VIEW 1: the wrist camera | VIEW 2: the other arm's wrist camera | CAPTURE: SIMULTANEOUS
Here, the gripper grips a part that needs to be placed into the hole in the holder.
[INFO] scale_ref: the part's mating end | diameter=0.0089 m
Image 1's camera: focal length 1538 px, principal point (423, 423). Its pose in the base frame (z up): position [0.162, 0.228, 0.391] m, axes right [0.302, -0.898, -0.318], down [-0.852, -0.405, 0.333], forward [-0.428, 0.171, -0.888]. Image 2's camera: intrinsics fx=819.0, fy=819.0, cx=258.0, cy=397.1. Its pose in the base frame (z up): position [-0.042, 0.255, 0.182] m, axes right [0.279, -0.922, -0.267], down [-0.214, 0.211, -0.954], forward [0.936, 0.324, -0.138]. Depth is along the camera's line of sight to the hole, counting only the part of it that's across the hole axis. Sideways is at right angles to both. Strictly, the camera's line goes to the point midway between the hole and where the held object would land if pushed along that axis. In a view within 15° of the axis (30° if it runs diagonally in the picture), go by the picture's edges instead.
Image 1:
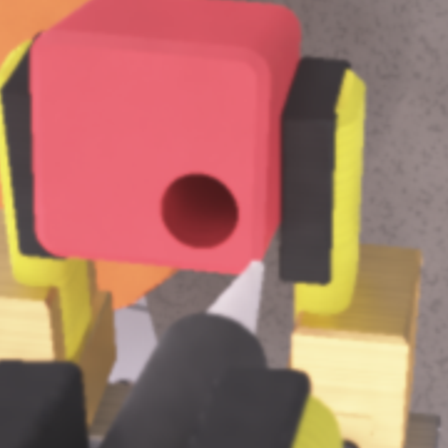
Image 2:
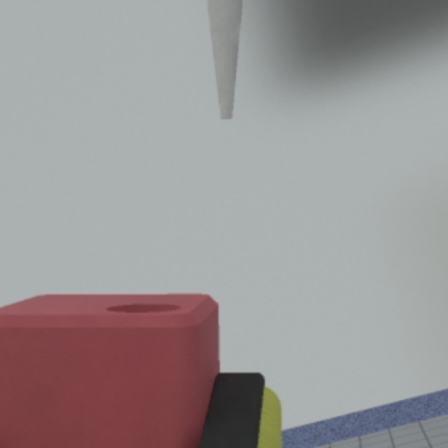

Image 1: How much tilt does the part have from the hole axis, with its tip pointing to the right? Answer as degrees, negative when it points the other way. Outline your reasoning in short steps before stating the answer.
Tip at (257, 266)
50 mm back along its center line: (181, 429)
If it were straight, that would be at (180, 427)
The difference has a component of 1.1 px to the right
At about 9.59 px/mm, that's 1.1 / 9.59 = 0.1 mm
Its tail end leans asin(0.1 / 50) = 0° that way
Answer: 0
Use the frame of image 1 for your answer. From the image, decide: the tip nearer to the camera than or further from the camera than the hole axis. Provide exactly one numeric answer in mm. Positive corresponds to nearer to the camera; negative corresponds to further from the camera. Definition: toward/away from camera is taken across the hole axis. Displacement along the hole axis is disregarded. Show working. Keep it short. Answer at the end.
Image 1: tip at (257, 266), hole at (199, 211)
Image 2: tip at (226, 118), hole at (144, 308)
Let g be the gap along the axis, d the offset away from image 1's camera, and s the offset to the right in image 1
s ≈ 10.9 mm
In image 1 it looks 2.0 mm out along the axis: 0.36 g + 0.93 d - 0.06 s = 2.0
In image 2 it looks 29.0 mm out along the axis: 0.99 g - 0.09 d - 0.07 s = 29.0
Solving: g = 29.3 mm, d = -8.5 mm
Answer: 8.5
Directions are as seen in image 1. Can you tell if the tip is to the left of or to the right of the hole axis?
right
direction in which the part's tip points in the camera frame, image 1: [0.06, -0.43, 0.90]
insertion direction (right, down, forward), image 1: [0.06, -0.43, 0.90]
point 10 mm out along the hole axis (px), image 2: (141, 244)
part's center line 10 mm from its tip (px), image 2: (225, 49)
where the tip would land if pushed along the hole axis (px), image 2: (229, 305)
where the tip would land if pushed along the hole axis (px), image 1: (288, 201)
